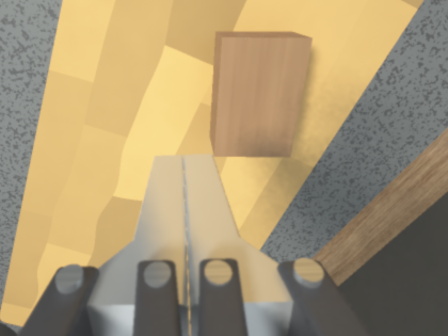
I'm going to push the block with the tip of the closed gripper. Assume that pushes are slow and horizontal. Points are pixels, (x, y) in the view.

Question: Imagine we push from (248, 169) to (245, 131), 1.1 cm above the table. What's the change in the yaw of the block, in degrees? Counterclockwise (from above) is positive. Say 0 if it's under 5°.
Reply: 0
